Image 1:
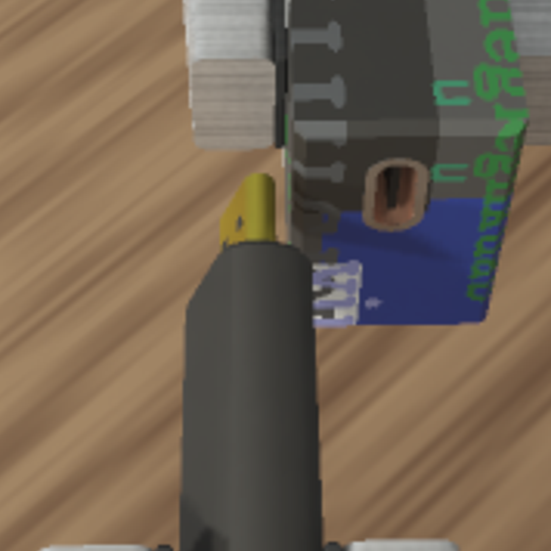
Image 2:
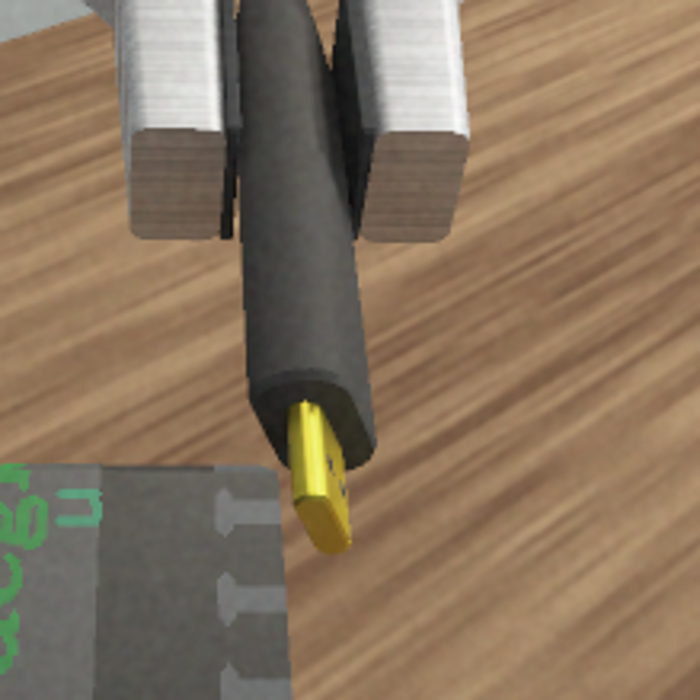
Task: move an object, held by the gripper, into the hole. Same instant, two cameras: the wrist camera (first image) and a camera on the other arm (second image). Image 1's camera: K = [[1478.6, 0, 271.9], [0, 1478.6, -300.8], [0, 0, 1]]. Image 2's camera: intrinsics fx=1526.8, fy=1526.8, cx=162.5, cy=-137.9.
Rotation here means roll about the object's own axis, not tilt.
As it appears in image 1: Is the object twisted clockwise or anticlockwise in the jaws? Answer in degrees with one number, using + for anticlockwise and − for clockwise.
-19

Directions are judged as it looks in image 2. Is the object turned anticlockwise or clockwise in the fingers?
anticlockwise

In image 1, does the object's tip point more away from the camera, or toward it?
away

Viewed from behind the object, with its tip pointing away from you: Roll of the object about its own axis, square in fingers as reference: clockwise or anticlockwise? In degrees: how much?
19° clockwise
